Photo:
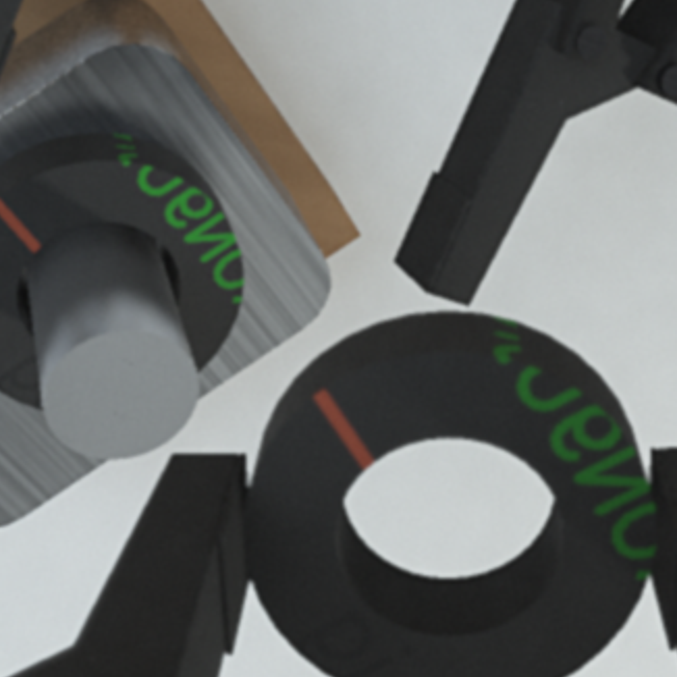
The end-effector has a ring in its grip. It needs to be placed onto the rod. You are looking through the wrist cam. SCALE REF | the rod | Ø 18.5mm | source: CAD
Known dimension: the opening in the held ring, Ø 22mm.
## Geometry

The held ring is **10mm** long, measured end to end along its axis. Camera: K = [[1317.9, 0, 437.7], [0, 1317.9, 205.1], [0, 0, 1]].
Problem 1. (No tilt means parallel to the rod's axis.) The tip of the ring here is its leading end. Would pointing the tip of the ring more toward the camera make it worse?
No
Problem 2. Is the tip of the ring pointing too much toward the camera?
No
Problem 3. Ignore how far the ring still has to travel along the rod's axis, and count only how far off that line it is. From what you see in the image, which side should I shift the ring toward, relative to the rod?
The left
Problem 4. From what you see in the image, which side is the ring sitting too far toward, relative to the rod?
The right
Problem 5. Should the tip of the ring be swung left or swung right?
It should be swung left.
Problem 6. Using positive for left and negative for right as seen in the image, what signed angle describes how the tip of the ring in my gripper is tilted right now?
-16°
